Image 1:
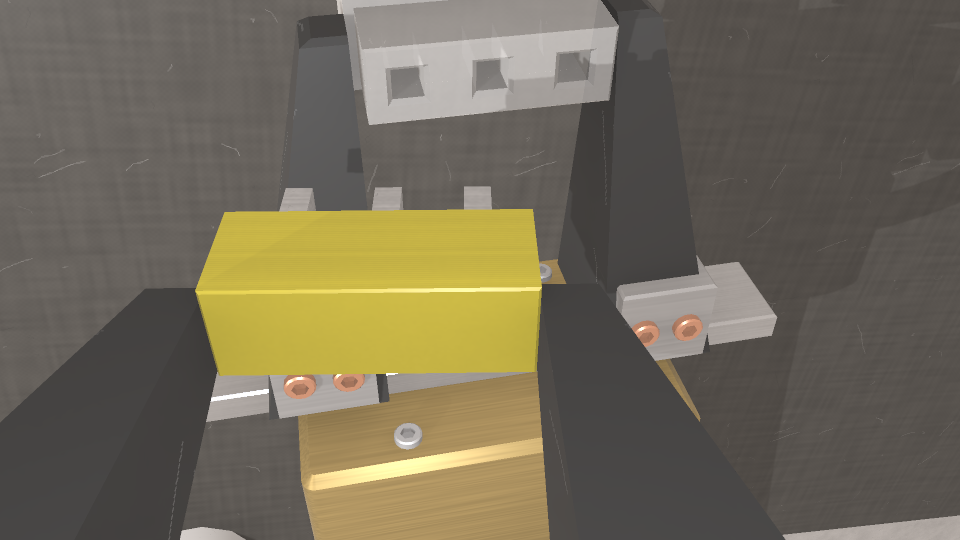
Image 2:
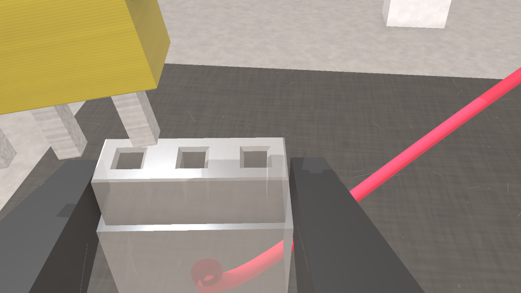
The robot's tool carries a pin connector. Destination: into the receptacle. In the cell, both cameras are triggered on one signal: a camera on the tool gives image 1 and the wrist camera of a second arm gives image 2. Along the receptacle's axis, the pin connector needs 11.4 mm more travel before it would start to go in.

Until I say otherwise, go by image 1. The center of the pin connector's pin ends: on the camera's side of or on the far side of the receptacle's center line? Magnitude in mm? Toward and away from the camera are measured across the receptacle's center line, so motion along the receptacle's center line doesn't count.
far side, 6 mm
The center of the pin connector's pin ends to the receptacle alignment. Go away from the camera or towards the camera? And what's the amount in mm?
towards, 6 mm
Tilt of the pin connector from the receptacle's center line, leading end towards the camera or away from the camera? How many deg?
away, 6°
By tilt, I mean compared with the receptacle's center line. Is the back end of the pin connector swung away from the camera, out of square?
No
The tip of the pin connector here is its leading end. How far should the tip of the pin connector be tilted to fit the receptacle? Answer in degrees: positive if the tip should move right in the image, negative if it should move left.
-9°
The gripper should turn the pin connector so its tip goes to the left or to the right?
So the tip goes to the left.
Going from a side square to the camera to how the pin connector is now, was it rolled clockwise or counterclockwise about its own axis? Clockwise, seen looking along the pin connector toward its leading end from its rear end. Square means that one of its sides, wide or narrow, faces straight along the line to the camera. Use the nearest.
counterclockwise
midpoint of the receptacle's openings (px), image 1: (493,77)
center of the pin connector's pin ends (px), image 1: (389,198)
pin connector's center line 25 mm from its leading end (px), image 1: (374,323)
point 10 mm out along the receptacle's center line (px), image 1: (509,115)
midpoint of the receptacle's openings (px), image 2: (192,157)
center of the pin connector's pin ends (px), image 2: (73,150)
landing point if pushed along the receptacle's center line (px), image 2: (90,199)
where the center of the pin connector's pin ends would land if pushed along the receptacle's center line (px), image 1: (379,151)
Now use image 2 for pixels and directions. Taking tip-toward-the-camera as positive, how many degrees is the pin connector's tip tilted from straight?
7 degrees
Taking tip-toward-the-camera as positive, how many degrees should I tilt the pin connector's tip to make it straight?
-7 degrees
